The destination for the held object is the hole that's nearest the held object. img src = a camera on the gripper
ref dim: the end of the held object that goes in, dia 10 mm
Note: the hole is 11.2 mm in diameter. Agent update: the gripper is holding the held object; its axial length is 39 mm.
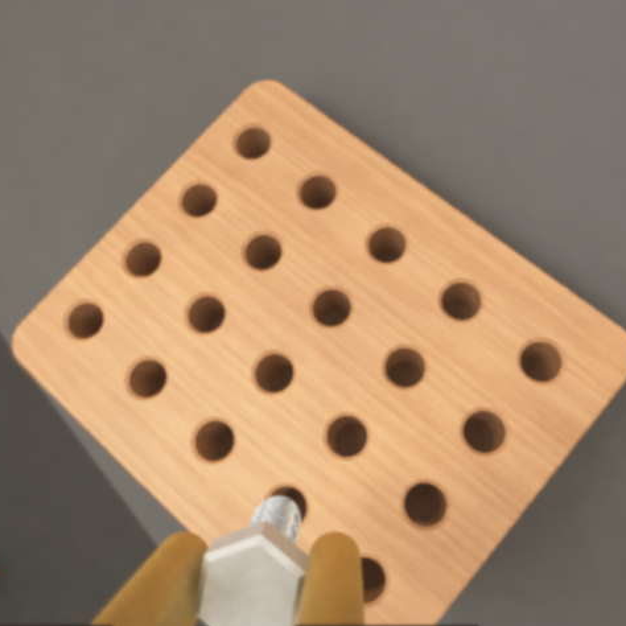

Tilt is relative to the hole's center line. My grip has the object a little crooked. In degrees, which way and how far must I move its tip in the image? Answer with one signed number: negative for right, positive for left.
-5.0°
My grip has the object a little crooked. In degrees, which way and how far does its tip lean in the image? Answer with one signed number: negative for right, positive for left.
5.0°
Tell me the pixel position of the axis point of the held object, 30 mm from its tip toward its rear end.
(257, 573)
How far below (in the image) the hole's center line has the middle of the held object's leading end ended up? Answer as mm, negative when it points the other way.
1
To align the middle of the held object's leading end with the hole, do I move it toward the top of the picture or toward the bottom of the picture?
up
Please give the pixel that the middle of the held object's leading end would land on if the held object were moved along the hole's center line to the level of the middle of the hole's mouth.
(302, 511)
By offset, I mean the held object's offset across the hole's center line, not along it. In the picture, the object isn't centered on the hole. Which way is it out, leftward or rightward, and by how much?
Rightward, 4 mm
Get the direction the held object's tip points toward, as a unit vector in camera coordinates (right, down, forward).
[0.00, 0.00, 1.00]
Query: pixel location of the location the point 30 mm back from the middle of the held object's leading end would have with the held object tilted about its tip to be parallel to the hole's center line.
(241, 527)
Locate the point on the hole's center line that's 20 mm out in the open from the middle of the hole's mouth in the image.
(269, 511)
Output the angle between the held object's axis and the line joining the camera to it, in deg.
17.8°
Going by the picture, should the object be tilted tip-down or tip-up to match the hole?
tip-down
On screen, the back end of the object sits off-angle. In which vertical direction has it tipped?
Down
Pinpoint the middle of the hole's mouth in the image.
(285, 507)
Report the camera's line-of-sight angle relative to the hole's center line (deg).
10.9°
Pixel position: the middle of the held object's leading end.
(278, 517)
